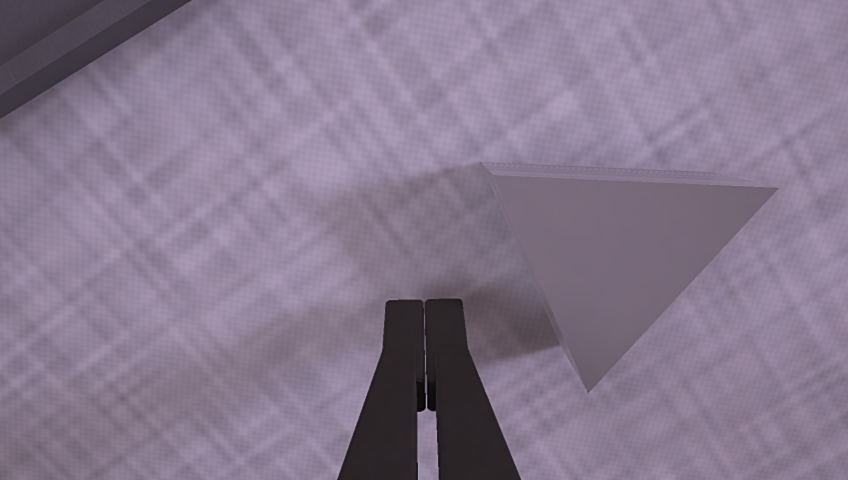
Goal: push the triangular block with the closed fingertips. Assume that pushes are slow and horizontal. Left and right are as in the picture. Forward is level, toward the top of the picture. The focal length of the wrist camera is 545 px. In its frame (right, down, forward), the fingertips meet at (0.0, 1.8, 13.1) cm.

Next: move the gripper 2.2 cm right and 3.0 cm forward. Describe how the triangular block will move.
It slides, and turns clockwise by about 30° (seen from above).

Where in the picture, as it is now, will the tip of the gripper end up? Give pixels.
(523, 189)

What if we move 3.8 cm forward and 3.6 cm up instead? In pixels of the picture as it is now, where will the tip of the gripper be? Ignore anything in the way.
(426, 173)
